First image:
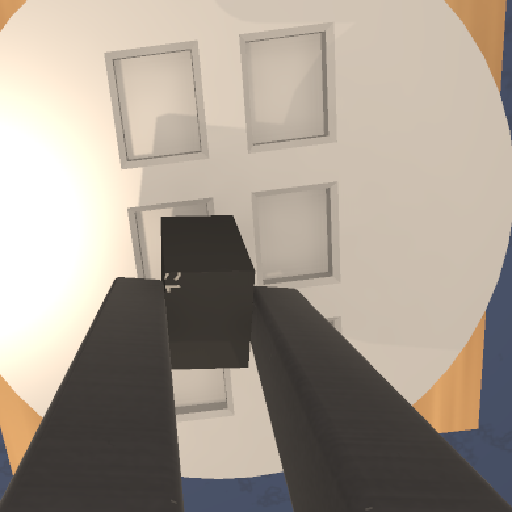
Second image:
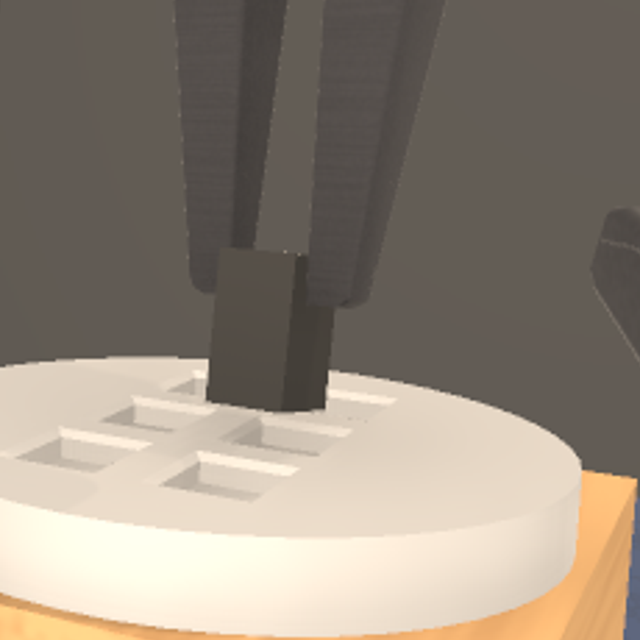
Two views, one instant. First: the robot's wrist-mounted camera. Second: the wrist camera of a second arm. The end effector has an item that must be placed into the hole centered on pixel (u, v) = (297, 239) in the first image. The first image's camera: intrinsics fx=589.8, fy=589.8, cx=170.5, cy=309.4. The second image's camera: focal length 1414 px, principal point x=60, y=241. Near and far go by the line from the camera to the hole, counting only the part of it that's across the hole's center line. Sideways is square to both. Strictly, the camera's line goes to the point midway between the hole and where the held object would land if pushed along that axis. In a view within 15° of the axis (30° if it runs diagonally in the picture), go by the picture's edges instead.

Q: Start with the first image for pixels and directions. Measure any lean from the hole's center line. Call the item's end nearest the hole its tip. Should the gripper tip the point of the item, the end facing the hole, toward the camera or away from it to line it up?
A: Away from it
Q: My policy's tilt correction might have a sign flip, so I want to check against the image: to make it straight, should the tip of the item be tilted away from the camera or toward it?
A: The tip should be tilted away from the camera.
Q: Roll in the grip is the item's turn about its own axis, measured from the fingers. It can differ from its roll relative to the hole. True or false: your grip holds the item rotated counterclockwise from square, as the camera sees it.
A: True
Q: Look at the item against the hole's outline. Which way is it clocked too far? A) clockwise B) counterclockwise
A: A
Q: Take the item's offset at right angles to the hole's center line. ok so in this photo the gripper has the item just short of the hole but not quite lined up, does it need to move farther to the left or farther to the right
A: farther to the right
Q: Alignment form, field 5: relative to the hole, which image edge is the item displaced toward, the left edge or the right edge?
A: Left edge
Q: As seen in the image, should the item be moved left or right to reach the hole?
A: Right
